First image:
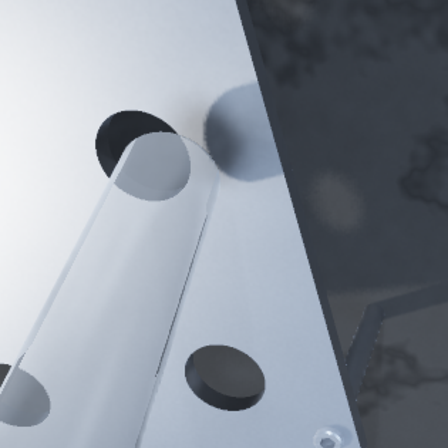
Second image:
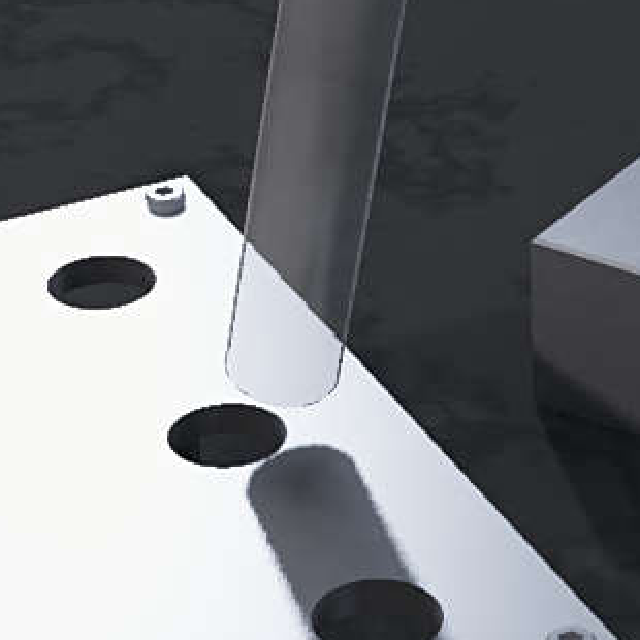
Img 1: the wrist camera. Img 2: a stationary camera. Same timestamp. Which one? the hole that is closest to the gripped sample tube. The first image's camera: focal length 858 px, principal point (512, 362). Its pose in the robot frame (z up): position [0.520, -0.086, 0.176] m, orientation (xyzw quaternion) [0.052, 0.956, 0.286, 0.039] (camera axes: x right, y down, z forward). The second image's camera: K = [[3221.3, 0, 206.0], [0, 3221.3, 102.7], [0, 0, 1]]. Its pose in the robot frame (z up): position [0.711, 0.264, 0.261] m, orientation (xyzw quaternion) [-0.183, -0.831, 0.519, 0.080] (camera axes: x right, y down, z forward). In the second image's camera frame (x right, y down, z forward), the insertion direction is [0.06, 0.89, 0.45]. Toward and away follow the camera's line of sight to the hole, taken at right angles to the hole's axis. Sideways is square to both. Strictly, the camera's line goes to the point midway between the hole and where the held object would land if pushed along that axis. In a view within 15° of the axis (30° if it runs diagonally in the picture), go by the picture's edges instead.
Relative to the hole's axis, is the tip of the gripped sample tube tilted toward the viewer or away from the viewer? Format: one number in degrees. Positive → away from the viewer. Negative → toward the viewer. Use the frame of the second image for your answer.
3.9
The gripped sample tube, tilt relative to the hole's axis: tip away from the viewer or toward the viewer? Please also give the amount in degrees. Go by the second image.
Away, 3.9 deg
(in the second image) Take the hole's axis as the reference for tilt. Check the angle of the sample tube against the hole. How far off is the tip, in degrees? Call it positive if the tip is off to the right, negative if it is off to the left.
-10.3°
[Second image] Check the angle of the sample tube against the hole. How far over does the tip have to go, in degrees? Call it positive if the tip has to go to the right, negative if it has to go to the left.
+10.3°
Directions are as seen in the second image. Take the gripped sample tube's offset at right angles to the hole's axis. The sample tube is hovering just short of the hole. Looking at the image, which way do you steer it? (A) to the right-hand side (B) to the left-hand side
B
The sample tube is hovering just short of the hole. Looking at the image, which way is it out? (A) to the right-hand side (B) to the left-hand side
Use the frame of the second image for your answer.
A
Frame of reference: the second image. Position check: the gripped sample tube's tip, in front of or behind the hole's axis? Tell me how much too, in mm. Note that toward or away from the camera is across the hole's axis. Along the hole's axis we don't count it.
Behind, 1.8 mm
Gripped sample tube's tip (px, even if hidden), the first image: (172, 173)
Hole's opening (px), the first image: (143, 157)
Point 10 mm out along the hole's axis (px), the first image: (116, 180)
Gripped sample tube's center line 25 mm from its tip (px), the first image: (134, 264)
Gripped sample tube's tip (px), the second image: (280, 376)
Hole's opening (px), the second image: (227, 434)
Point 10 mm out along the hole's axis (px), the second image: (222, 364)
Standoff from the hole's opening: 6.7 mm
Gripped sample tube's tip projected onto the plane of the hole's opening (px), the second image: (283, 423)
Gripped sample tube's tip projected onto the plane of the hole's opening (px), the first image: (188, 157)
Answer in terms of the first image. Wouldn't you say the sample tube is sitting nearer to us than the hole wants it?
Yes
